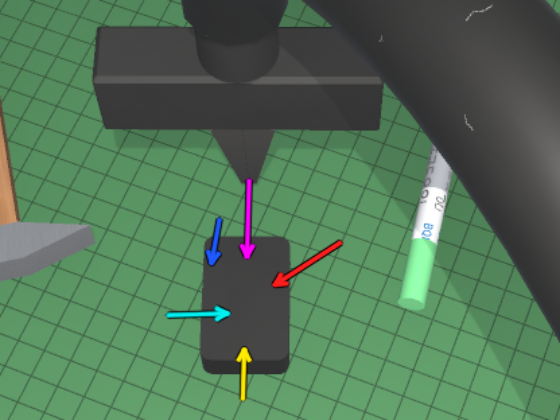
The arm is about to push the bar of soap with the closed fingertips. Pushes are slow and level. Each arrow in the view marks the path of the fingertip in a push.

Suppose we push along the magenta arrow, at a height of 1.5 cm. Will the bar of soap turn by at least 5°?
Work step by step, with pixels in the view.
The push goes from (249, 180) to (247, 256).
In the view, it goes mostly down.
The center of mass is at (246, 304).
The push's line passes through the center of mass.
Pushing down, through the center of mass, slides it with almost no turn.
Answer: No.
